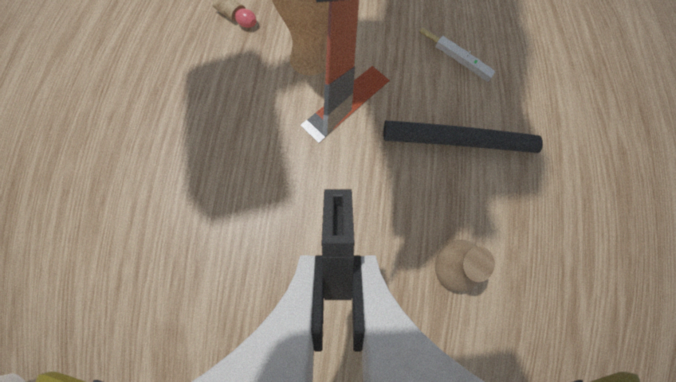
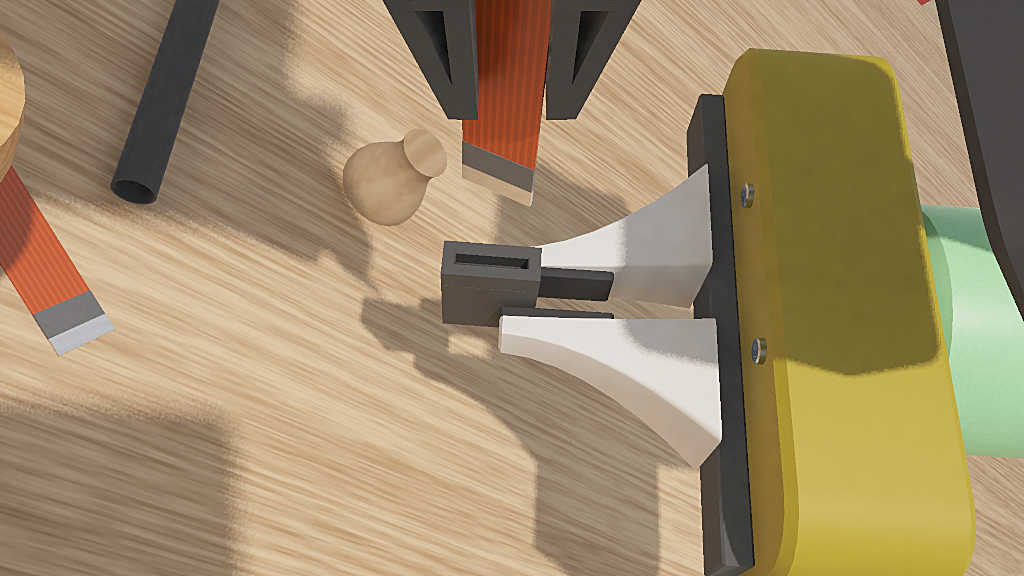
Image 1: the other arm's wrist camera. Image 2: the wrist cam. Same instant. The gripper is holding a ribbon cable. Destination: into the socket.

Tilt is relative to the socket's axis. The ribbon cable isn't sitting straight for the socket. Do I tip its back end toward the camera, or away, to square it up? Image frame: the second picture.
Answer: Toward
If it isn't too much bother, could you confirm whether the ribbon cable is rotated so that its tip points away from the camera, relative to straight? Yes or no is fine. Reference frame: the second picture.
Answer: No
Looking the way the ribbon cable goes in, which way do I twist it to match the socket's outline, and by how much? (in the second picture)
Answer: Counterclockwise, 23°
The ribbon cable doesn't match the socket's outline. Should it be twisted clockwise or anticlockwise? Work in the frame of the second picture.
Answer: anticlockwise
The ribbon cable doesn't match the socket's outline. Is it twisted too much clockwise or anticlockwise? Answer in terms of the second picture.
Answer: clockwise
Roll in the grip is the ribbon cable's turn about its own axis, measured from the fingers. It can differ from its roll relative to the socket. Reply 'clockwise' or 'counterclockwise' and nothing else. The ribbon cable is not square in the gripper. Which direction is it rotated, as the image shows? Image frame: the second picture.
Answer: clockwise
